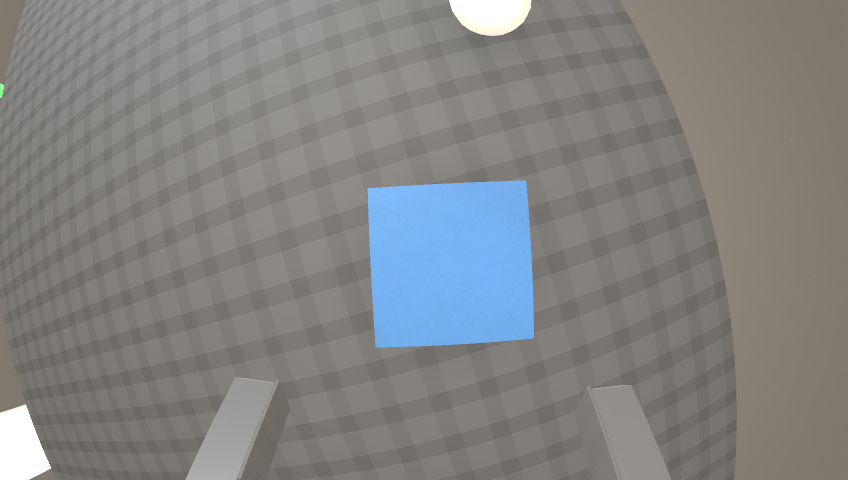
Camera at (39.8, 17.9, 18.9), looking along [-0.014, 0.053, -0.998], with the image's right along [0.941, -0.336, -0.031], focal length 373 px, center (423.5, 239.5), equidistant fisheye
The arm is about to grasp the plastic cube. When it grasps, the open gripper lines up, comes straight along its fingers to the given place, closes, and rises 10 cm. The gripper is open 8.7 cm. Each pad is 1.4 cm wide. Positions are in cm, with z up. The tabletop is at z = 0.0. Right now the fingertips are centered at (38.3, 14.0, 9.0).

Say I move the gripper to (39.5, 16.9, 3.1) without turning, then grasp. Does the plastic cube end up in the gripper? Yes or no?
Yes

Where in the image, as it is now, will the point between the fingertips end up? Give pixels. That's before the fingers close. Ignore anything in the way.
(436, 281)

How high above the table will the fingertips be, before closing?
3.1 cm
